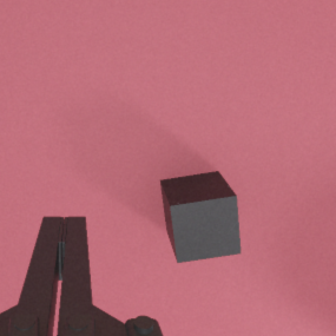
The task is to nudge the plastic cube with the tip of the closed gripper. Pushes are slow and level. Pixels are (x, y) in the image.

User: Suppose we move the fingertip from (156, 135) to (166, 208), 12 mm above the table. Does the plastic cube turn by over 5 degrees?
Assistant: Yes.
